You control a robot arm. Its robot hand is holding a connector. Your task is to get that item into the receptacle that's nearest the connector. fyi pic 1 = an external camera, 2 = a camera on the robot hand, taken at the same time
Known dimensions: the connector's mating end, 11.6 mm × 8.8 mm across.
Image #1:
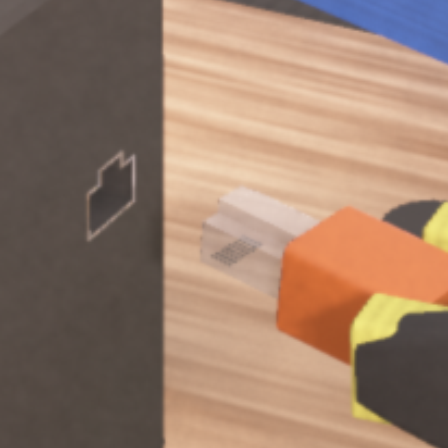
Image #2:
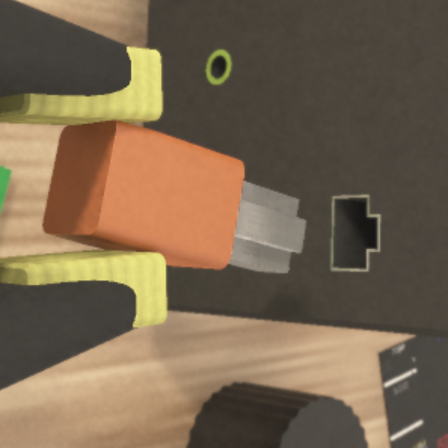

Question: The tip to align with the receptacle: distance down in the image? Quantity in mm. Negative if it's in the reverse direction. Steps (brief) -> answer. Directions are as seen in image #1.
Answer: Tip at [226, 224], receptacle at [111, 197]
Gap along the axis ≈ 17.8 mm
Pushed straight in, it lands at [116, 192]
Its miss has a component of 6.6 px up in the image
Scale that way ≈ 7.06 px/mm
Offset = 6.6 / 7.06 = 0.9 mm
Answer: 0.9

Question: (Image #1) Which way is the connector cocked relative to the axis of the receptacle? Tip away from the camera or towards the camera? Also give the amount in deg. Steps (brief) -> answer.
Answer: If it were straight, the connector would be seen about 66° from end-on
It's seen about 61° from end-on
Its tail end leans 66 - 61 = 5° towards the camera, so its tip points away from the camera
Answer: 5 degrees away

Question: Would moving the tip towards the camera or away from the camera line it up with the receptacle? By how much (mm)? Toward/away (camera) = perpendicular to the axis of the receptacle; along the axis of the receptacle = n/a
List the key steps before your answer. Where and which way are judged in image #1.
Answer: Image #1: tip at [226, 224], receptacle at [111, 197]
Image #2: tip at [279, 236], receptacle at [350, 233]
Let g be the gap along the axis, d the offset away from image #1's camera, and s the offset downward in image #1
s ≈ -0.9 mm
In image #1 it looks 16.4 mm out along the axis: 0.89 g + 0.45 d = 16.4
In image #2 it looks 1.3 mm across the axis (down is positive): 0.86 d - 0.52 s = 1.3
Solving: g = 17.9 mm, d = 1.0 mm
Answer: 1.0 mm towards
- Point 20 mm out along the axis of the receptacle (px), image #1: [234, 234]
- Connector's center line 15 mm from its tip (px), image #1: [311, 266]
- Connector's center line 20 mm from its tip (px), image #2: [180, 207]
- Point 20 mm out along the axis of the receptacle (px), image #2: [269, 226]
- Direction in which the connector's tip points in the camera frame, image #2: [0.79, 0.24, 0.56]
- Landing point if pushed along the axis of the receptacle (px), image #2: [350, 241]
